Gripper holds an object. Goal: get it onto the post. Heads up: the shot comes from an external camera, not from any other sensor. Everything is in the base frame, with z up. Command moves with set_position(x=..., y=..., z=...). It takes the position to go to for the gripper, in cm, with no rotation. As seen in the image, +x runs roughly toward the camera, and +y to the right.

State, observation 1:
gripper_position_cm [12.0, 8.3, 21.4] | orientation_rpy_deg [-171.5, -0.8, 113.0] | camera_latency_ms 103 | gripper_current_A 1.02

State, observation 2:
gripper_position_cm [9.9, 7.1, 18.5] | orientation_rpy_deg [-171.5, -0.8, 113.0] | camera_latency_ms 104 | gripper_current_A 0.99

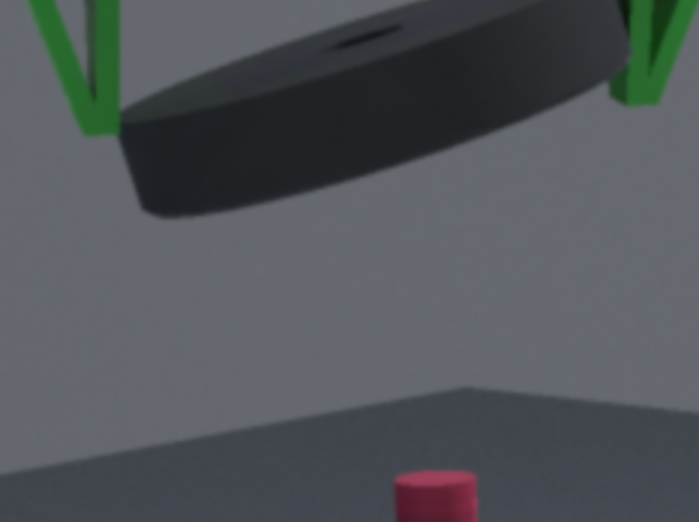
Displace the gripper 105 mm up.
set_position(x=9.9, y=7.1, z=29.0)
